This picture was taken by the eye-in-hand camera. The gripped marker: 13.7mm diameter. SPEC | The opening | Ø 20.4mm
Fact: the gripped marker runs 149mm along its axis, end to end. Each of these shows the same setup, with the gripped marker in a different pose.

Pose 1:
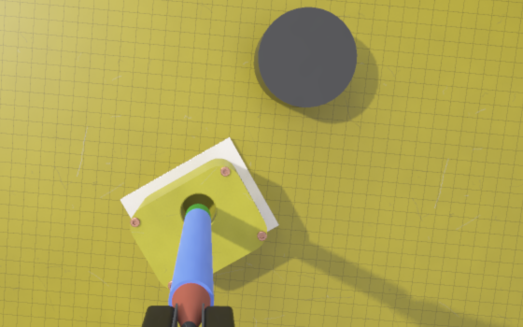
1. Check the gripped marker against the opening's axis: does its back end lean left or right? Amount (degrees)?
0 degrees

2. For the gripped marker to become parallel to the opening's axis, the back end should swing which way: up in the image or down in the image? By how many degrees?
0 degrees

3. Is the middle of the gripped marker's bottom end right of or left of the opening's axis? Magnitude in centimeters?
0.0 cm

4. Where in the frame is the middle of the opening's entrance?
[198, 211]

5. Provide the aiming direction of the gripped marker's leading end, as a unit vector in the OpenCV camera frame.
[0.00, -0.09, 1.00]

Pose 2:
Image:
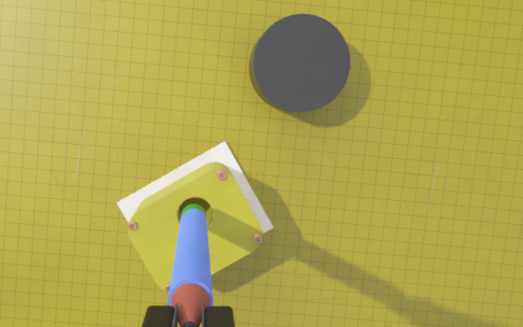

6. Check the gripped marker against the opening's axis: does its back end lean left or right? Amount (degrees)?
0 degrees

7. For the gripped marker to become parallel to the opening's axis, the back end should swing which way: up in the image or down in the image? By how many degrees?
0 degrees

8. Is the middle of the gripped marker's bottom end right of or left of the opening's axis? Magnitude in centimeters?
Left, 0.1 cm

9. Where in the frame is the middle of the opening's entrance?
[195, 214]

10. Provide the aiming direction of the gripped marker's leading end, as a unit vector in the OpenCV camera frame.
[-0.02, -0.09, 1.00]

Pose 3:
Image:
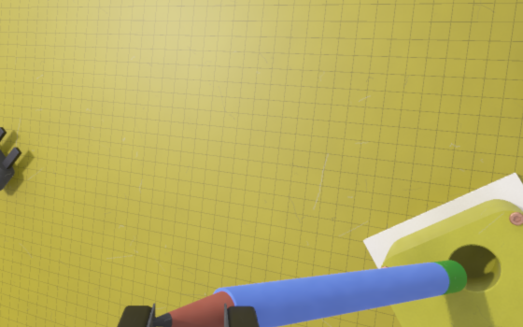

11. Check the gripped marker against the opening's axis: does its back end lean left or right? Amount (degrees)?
Left, 30 degrees

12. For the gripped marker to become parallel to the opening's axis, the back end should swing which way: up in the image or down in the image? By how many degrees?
Down, 4 degrees

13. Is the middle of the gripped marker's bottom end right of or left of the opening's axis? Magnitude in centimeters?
Left, 0.8 cm

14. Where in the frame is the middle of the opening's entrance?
[474, 268]

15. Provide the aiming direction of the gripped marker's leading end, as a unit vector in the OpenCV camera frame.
[0.82, 0.05, 0.57]

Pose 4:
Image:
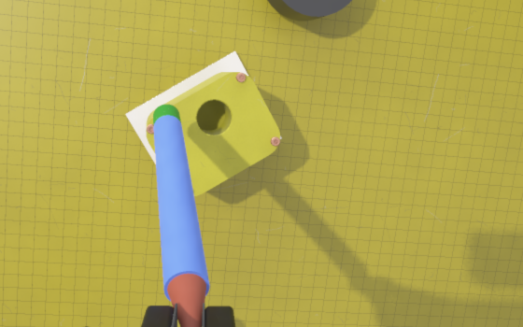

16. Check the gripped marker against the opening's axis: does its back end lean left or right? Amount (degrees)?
Right, 1 degree

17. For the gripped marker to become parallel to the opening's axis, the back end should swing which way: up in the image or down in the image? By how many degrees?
Up, 20 degrees

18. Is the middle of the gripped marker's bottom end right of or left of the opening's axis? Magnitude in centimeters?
Left, 2.9 cm

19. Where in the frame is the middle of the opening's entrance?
[214, 117]

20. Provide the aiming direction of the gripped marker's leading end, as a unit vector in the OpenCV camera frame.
[-0.12, -0.49, 0.86]

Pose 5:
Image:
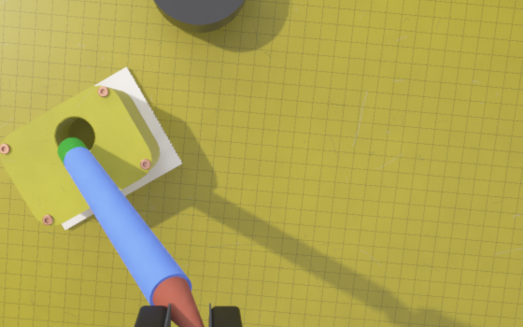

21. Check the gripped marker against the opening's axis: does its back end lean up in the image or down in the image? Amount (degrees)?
Down, 22 degrees

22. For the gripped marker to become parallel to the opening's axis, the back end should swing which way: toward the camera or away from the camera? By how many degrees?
Away, 24 degrees

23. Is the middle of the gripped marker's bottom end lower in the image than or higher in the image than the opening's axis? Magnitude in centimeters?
Lower, 0.6 cm

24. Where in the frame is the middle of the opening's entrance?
[75, 136]

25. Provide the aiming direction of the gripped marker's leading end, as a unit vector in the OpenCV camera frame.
[-0.46, -0.36, 0.81]

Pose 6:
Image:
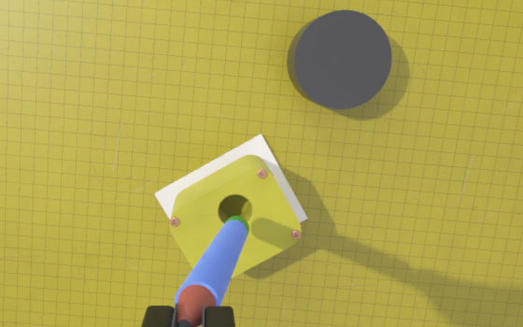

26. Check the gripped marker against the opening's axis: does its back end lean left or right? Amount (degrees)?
Left, 7 degrees

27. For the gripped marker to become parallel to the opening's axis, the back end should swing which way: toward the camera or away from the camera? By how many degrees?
Away, 9 degrees

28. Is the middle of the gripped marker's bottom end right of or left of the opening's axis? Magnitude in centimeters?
Left, 0.1 cm

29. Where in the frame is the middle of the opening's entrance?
[235, 211]

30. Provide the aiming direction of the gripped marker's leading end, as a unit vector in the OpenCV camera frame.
[0.16, -0.05, 0.99]

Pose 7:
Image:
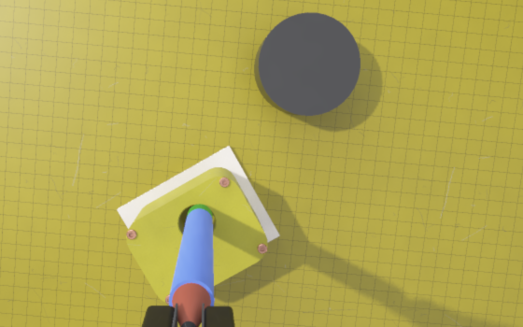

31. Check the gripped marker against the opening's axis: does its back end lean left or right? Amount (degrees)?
0 degrees

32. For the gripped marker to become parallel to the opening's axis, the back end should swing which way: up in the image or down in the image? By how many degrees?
0 degrees

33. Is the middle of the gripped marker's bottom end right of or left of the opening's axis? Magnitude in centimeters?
Right, 0.2 cm

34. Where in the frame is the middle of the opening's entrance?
[196, 223]

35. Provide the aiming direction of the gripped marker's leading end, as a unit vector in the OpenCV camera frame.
[0.01, -0.09, 1.00]

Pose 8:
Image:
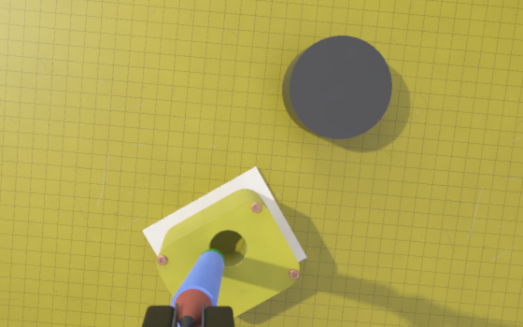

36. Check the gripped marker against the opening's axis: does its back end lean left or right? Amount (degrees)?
Left, 2 degrees

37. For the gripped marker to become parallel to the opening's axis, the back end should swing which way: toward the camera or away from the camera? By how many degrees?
Away, 11 degrees

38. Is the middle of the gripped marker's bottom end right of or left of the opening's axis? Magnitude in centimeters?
Left, 0.9 cm

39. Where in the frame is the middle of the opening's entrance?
[228, 248]

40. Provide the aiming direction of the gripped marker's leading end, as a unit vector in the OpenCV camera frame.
[0.06, 0.09, 0.99]
